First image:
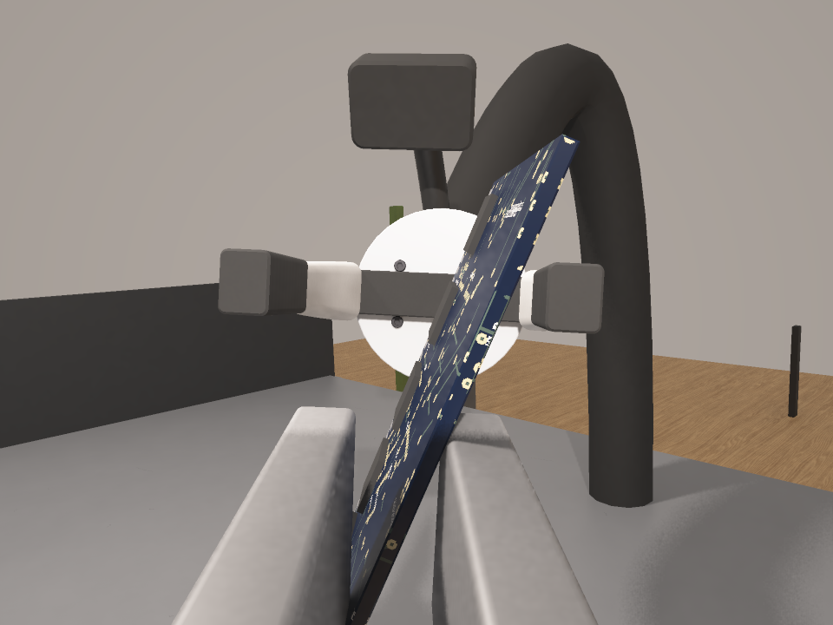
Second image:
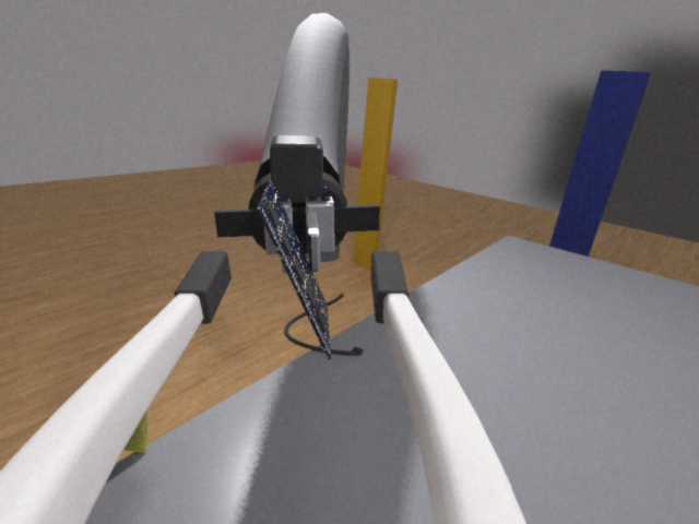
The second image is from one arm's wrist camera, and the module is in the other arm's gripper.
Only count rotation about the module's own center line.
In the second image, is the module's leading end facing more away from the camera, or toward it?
Toward
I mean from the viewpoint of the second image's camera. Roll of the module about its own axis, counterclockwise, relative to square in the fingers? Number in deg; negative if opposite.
20
